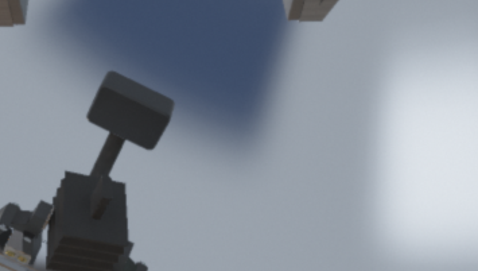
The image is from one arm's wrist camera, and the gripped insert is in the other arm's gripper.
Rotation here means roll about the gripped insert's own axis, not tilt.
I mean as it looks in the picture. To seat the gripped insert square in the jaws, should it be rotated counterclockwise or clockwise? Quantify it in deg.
18° clockwise
